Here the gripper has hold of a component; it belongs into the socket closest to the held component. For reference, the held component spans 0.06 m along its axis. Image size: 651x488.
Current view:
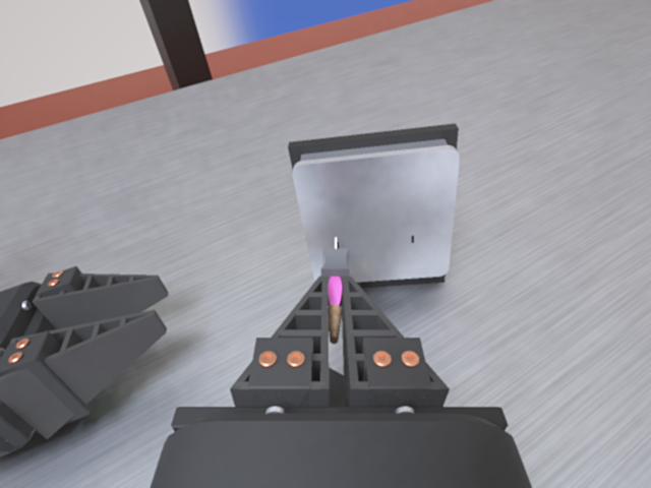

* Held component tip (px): (335, 240)
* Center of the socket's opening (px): (337, 245)
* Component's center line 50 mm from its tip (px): (334, 319)
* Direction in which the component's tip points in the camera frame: [0.03, -0.62, 0.79]
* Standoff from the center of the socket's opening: 7.8 mm
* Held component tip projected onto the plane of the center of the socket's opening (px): (336, 230)
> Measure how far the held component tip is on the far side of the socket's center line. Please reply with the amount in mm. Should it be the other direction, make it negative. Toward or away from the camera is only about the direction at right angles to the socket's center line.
-9.6
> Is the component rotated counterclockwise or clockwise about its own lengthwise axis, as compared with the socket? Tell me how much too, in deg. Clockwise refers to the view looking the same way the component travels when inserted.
Unclear from this view: somewhere between 27° clockwise and 10° counterclockwise. A closer look or another angle would help.
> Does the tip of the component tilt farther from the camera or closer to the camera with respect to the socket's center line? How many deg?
Farther, 1°
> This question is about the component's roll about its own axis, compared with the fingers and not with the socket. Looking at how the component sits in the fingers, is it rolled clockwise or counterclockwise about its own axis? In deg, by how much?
Can't tell exactly from this view: probably between 4° clockwise and 33° counterclockwise. A closer look or another angle would help.
